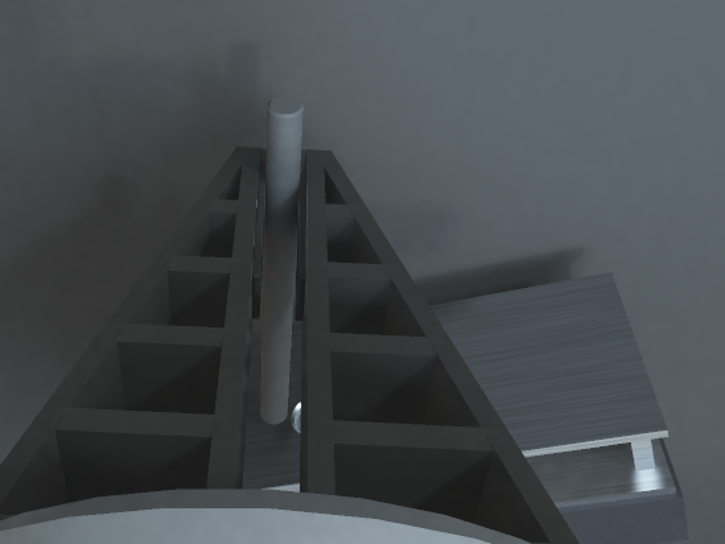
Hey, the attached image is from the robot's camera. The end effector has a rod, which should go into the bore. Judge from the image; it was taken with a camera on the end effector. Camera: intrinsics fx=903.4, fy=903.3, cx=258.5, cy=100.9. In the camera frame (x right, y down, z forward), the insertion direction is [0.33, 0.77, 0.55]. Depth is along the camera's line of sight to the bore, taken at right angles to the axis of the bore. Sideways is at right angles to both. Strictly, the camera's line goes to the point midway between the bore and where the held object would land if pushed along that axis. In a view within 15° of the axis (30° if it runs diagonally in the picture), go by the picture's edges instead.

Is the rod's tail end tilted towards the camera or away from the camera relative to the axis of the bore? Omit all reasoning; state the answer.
Towards
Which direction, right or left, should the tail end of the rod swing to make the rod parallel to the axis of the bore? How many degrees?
18° left
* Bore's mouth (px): (311, 415)
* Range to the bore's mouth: 16.5 cm
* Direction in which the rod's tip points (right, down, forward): [-0.01, 0.80, 0.60]
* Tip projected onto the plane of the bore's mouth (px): (278, 422)
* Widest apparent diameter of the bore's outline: 37 px
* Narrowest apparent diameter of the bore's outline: 30 px
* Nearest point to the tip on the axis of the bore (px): (306, 406)
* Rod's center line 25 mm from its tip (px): (277, 317)
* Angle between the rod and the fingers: 90°
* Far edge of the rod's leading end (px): (268, 402)
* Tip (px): (273, 413)
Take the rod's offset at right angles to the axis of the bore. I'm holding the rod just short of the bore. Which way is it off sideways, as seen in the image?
Left.
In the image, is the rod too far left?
Yes
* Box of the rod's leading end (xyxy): [260, 402, 287, 425]
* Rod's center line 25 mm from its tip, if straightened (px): (223, 321)
